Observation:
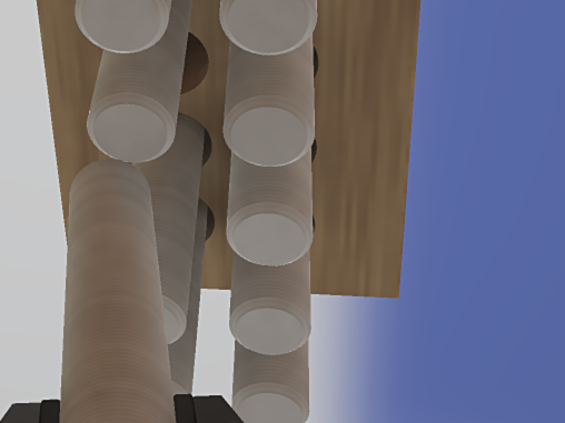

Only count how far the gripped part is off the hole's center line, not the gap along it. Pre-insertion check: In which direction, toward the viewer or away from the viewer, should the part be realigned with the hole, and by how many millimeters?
Toward the viewer, 1 mm
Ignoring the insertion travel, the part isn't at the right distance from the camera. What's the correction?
Bring it closer to the camera.
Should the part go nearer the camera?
Yes
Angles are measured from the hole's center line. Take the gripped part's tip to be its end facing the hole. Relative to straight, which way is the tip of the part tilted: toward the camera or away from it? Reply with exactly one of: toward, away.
away
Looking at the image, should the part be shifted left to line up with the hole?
No
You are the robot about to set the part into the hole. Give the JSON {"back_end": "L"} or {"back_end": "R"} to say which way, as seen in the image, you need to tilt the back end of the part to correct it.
{"back_end": "L"}
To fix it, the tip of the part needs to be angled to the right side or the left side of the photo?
It needs to be angled to the right side.
